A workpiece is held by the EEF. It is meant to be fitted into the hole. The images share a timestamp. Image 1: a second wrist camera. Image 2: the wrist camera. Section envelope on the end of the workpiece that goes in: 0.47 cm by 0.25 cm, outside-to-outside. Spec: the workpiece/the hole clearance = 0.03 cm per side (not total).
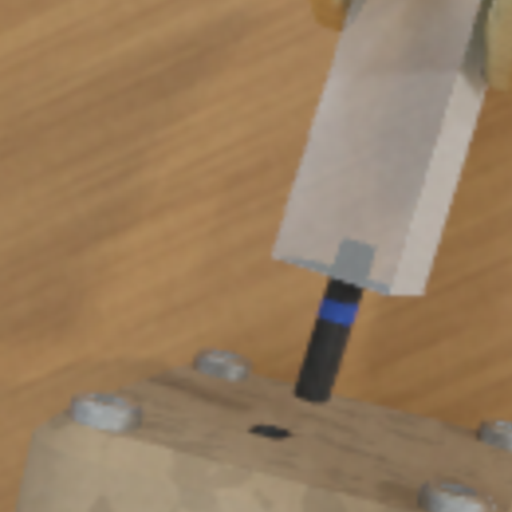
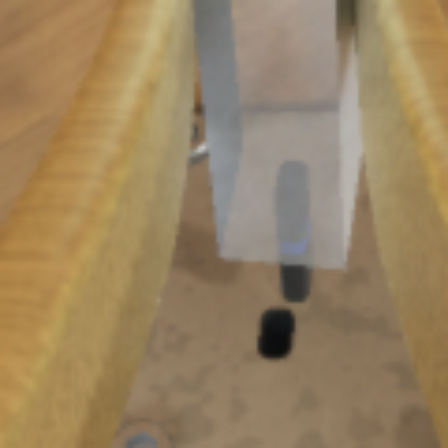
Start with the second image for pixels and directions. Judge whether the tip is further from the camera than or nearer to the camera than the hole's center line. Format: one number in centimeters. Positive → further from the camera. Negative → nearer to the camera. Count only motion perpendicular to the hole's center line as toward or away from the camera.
0.3
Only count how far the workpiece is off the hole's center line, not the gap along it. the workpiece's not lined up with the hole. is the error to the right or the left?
to the right
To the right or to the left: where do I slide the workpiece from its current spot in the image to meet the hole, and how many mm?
To the left, 3 mm
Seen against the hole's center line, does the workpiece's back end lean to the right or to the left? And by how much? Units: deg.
Right, 5 deg
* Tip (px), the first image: (310, 398)
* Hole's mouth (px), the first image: (270, 431)
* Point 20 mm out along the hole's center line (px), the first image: (323, 194)
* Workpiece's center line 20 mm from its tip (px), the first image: (381, 171)
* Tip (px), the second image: (297, 281)
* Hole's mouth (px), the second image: (276, 333)
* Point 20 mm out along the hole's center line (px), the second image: (244, 195)
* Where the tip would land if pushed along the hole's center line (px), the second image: (301, 300)
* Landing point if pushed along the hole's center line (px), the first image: (303, 431)
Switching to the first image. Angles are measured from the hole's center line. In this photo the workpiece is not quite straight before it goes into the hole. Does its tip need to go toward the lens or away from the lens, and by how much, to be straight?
Away from the lens, 2°
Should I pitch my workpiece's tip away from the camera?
Yes.
